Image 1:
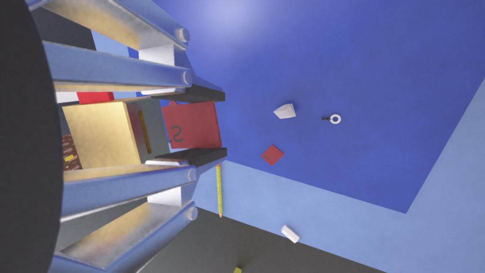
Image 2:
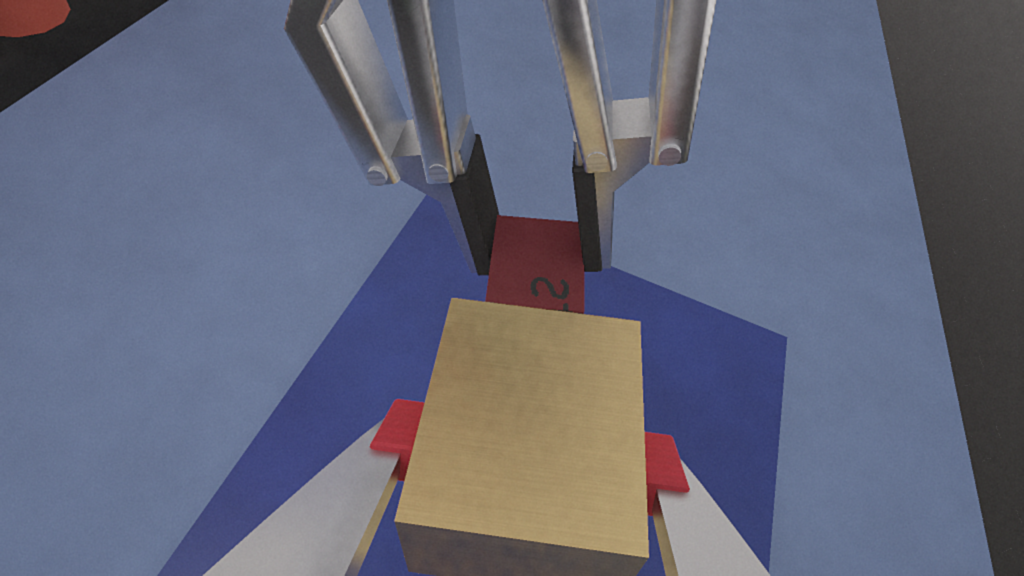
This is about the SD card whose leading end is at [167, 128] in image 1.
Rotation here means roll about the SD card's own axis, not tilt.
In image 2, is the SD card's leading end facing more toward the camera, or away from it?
toward

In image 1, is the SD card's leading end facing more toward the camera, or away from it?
away

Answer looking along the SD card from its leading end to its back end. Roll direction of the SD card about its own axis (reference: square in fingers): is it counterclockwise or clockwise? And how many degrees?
clockwise, 12.5°
